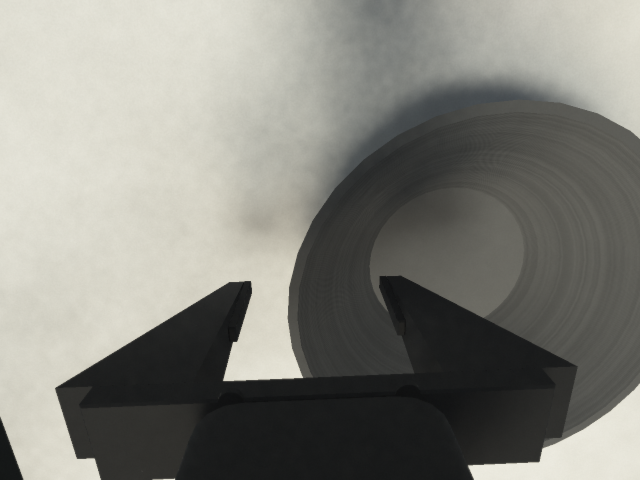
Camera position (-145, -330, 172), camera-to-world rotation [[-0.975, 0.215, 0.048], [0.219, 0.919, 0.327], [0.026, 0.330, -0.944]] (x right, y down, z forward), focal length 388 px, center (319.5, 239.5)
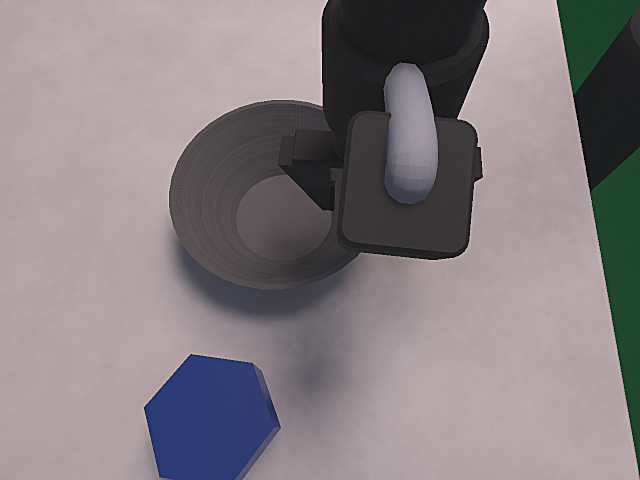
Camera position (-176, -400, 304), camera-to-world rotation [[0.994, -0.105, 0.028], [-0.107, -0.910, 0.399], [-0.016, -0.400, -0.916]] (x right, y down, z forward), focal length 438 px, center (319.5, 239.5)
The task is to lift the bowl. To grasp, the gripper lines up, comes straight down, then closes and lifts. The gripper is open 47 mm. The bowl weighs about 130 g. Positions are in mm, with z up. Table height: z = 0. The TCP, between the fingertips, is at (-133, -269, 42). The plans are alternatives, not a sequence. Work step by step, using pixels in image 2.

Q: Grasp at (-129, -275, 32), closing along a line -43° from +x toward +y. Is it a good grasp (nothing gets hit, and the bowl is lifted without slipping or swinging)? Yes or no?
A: Open fingertips: (347, 207) and (404, 243)
Their height above the table: 32 mm
Way in: clear.
The fingers overlap it by 18 mm from their tips.
Width at the pads: 17 mm
Once gripped, the pads press on it about 30° from head-on.
Weight: about 130 g
Center of mass: (281, 205), 65 mm horizontally from the middle of where it's gripped
That's more twist than the pads can resist.
Answer: No

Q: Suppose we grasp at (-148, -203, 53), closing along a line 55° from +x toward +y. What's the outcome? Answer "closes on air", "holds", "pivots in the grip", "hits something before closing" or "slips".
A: Open fingertips: (319, 147) and (351, 100)
Their height above the table: 53 mm
Way in: clear.
Between the pads: nothing. They close 4 mm short of it.
Answer: closes on air
